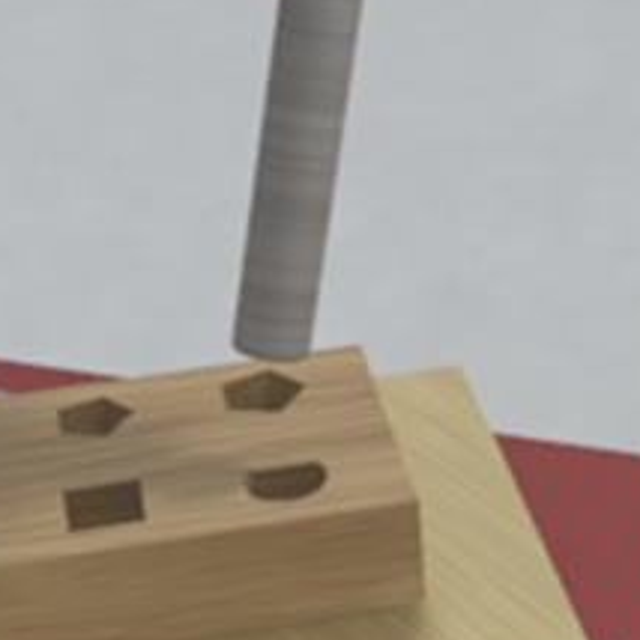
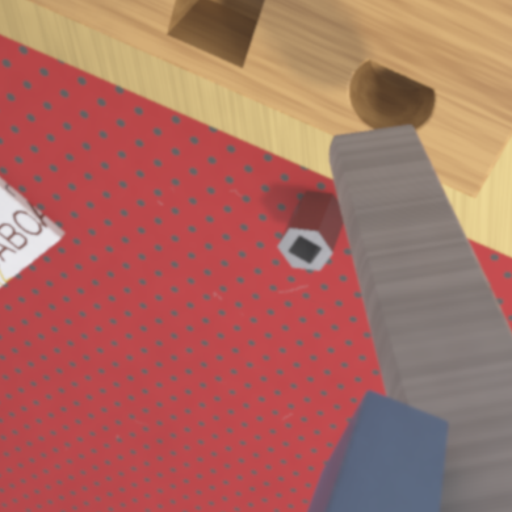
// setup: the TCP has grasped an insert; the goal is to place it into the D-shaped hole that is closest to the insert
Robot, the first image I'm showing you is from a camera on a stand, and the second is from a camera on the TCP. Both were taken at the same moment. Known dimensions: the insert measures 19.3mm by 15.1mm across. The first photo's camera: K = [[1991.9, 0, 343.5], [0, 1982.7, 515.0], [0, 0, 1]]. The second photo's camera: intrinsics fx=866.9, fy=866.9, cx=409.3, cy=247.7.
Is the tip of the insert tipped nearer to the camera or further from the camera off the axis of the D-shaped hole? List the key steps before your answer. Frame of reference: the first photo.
If it were straight, the insert would be seen about 61° from end-on
It's seen about 76° from end-on
Its tail end leans 76 - 61 = 15° further from the camera, so its tip points nearer to the camera
Answer: Nearer
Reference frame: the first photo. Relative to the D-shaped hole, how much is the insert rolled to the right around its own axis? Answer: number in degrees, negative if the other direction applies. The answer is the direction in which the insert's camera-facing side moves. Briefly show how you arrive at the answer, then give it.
Across its tip, its midline runs from x=240, y=354 to x=298, y=352
Matched to the D-shaped hole, that would run from x=235, y=349 to x=304, y=356
So it's rolled about 27° to the right
Answer: 27
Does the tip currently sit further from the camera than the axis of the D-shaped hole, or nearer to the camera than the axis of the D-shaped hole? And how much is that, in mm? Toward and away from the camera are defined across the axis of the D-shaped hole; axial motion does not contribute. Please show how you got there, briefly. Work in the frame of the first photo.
The first photo: tip at x=269, y=353, D-shaped hole at x=284, y=477
The second photo: tip at x=374, y=152, D-shaped hole at x=391, y=97
Let g be the gap along the axis, d the offset away from the first photo's camera, and s the offset to the right in the first photo
s ≈ -0.2 mm
In the first photo it looks 30.3 mm out along the axis: 0.84 g + 0.54 d = 30.3
In the second photo it looks 11.7 mm out along the axis: 0.49 g - 0.86 d + 0.14 s = 11.7
Solving: g = 32.8 mm, d = 5.1 mm
Answer: Further, 5.1 mm
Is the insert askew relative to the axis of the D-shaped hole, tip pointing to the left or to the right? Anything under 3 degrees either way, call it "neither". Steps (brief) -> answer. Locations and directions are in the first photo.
Tip at x=269, y=353
50 mm back along its center line: x=299, y=146
If it were straight, that would be at x=248, y=161
The difference has a component of 52.8 px to the right
At about 4.36 px/mm, that's 52.8 / 4.36 = 12.1 mm
Its tail end leans asin(12.1 / 50) = 14° that way, so its tip points to the left
Answer: Left
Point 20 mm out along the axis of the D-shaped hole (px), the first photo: x=277, y=408
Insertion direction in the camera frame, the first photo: [0.08, 0.83, 0.56]
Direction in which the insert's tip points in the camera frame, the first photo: [-0.15, 0.94, 0.31]
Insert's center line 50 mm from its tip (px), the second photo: x=421, y=284
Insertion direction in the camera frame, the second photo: [0.15, -0.60, 0.79]
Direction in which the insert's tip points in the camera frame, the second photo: [-0.18, -0.51, 0.84]
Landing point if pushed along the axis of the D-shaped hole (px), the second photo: x=399, y=80
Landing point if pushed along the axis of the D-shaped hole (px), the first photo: x=282, y=467
